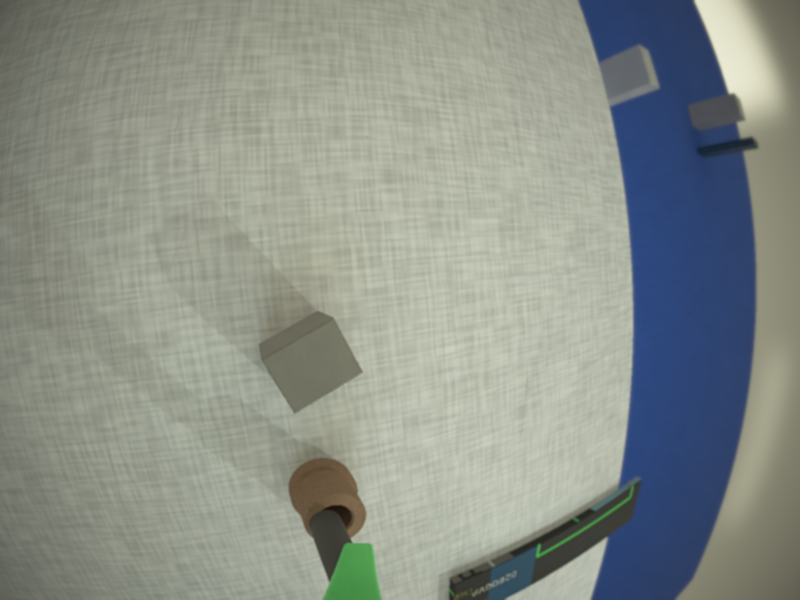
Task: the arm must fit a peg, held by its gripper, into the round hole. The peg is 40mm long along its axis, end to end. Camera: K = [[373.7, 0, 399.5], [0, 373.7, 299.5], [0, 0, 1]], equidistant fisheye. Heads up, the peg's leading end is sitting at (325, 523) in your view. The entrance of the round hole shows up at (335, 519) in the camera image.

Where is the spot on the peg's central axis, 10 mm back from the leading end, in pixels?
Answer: (332, 540)
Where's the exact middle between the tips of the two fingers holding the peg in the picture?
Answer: (361, 574)
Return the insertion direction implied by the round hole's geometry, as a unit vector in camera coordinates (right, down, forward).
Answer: [-0.39, -0.05, 0.92]
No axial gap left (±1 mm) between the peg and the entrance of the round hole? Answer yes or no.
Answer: Yes
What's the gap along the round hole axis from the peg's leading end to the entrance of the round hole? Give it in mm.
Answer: 0 mm
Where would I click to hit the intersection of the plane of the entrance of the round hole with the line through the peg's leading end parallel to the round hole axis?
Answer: (325, 523)
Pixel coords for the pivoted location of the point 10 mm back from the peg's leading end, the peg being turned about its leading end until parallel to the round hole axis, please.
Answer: (332, 540)
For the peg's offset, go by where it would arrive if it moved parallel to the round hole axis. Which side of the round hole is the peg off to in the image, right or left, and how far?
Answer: Left, 4 mm
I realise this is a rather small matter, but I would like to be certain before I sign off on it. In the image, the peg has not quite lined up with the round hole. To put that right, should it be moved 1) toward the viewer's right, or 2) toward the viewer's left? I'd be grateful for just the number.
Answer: 1
